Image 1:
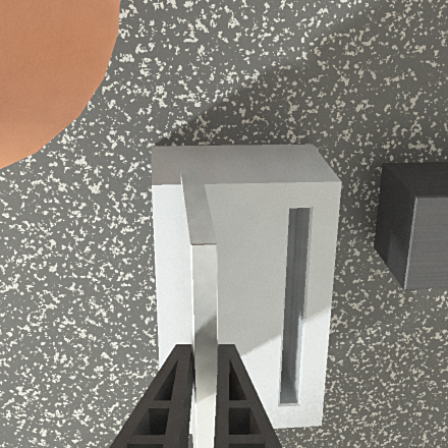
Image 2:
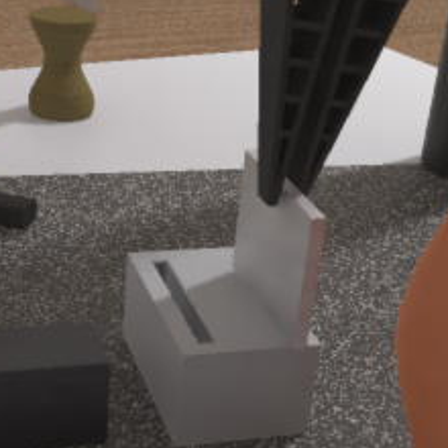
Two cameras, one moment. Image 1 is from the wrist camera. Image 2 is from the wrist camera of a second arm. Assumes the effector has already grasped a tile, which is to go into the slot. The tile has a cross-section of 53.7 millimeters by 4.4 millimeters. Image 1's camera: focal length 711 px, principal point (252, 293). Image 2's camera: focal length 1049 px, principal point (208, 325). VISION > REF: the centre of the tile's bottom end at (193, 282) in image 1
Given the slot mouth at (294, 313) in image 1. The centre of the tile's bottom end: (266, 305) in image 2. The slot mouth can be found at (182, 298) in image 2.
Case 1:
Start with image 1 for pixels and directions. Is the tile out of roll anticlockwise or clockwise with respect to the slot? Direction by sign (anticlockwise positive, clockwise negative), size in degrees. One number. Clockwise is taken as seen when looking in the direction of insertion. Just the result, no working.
1
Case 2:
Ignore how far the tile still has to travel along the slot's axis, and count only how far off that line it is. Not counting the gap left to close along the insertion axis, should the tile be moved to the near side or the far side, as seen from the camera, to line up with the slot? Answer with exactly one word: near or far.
far
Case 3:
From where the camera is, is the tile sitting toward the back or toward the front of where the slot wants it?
front
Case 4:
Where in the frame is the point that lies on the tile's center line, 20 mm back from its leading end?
(199, 324)
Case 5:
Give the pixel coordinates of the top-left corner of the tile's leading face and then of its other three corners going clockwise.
(180, 170), (200, 169), (205, 378), (187, 379)
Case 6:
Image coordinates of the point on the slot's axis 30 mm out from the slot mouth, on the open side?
(320, 382)
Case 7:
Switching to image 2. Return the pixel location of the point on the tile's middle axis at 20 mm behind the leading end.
(274, 247)
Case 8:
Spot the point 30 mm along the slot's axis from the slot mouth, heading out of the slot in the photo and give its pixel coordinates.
(189, 209)
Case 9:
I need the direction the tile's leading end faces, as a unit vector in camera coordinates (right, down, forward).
[-0.09, 0.87, 0.48]
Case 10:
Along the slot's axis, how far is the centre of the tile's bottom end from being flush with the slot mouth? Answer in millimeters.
1 mm
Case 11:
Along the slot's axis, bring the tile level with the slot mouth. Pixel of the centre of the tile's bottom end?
(266, 308)
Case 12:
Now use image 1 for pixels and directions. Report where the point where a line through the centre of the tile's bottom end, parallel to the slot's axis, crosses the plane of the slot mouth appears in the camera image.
(193, 280)
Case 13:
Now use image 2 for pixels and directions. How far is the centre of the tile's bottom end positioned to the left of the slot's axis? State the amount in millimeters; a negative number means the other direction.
-26
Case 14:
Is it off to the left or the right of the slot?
right
